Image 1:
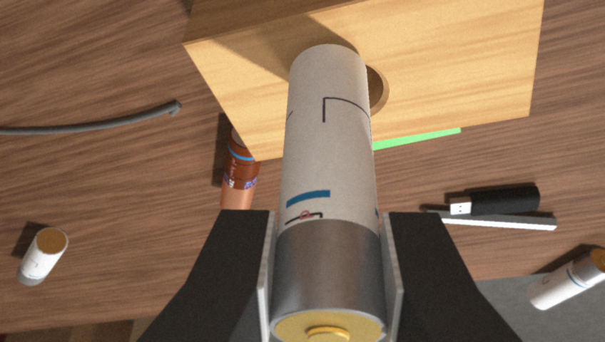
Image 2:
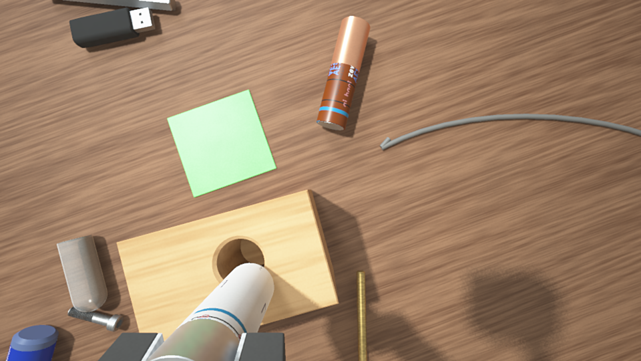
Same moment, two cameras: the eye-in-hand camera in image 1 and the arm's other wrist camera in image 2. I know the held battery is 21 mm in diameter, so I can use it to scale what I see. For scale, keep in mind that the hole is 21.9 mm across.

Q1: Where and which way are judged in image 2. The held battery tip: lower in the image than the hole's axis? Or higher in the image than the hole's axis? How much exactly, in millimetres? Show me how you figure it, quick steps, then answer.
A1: Tip at (250, 286), hole at (239, 263)
Gap along the axis ≈ 2.5 mm
Pushed straight in, it lands at (251, 284)
Its miss has a component of 21.3 px toward the bottom of the picture
Scale that way ≈ 2.25 px/mm
Offset = 21.3 / 2.25 = 9.5 mm
Answer: Lower, 9.5 mm

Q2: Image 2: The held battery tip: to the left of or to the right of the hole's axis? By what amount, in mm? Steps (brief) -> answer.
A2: Tip at (250, 286), hole at (239, 263)
Gap along the axis ≈ 2.5 mm
Pushed straight in, it lands at (251, 284)
Its miss has a component of 12.1 px to the right
Scale that way ≈ 2.23 px/mm
Offset = 12.1 / 2.23 = 5.4 mm
Answer: Right, 5.4 mm

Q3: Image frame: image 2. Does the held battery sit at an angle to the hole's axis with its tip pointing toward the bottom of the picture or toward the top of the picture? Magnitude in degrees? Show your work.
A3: Tip at (250, 286)
50 mm back along its center line: (207, 351)
If it were straight, that would be at (207, 346)
The difference has a component of 5.9 px toward the bottom of the picture
At about 3.72 px/mm, that's 5.9 / 3.72 = 1.6 mm
Its tail end leans asin(1.6 / 50) = 2° that way, so its tip points toward the top of the picture
Answer: Up, 2°

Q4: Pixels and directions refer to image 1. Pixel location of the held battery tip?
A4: (328, 75)

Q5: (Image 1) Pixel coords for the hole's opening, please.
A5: (346, 94)

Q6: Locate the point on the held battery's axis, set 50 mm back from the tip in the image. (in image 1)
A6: (328, 234)

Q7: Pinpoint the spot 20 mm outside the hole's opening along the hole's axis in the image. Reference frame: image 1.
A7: (347, 147)

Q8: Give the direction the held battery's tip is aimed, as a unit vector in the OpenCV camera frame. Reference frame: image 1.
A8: [0.03, -0.78, 0.62]

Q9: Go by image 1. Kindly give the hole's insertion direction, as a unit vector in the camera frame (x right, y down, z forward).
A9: [0.03, -0.80, 0.60]

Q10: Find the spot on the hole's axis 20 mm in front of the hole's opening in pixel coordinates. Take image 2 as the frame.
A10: (225, 276)

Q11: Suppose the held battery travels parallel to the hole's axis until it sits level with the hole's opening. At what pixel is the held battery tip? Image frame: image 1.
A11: (328, 69)

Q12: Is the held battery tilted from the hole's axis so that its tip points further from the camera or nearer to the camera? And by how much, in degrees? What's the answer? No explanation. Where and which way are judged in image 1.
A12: Further, 2°

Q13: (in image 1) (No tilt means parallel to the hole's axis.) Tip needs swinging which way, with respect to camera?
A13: Toward the camera.
